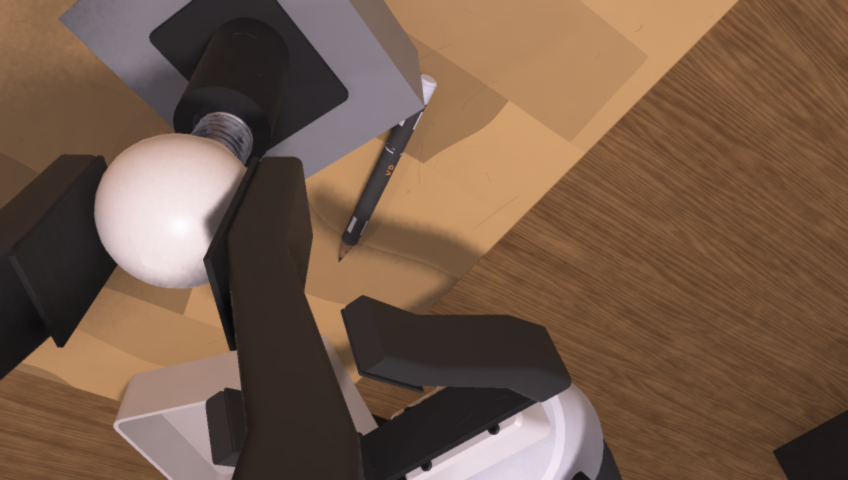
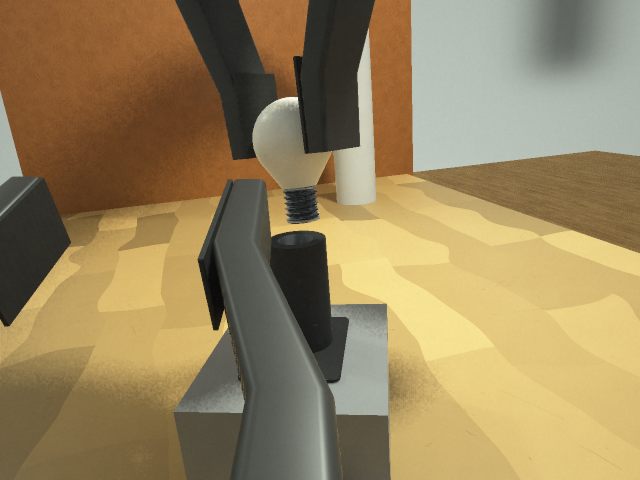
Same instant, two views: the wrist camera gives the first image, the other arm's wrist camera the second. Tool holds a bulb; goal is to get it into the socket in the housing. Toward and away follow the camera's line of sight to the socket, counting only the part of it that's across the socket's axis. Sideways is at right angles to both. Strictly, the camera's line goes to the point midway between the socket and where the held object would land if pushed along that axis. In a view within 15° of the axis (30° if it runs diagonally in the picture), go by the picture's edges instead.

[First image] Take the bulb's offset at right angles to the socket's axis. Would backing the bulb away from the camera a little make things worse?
No
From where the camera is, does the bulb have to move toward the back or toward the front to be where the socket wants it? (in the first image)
back
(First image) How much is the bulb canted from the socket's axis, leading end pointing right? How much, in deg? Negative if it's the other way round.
5.6
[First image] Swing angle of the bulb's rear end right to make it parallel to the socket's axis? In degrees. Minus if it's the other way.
5.6
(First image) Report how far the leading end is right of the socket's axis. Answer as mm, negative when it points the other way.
1.2
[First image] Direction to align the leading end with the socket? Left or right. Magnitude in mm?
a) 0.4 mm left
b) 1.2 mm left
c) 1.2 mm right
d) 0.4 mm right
b
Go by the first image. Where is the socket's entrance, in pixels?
(222, 130)
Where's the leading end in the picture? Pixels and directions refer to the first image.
(226, 136)
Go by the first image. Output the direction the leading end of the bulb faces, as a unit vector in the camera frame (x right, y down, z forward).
[0.03, -0.61, 0.79]
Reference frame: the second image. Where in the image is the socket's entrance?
(295, 239)
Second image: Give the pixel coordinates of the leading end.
(303, 220)
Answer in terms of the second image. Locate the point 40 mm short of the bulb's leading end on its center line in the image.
(290, 119)
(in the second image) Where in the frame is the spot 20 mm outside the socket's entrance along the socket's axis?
(291, 191)
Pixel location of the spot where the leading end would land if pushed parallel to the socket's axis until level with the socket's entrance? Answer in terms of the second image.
(305, 238)
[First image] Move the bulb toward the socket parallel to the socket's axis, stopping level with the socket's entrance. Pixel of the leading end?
(231, 120)
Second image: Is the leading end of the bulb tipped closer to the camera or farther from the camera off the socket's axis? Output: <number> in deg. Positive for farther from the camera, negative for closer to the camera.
-5.1
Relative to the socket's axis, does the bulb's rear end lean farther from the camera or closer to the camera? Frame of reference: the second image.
farther
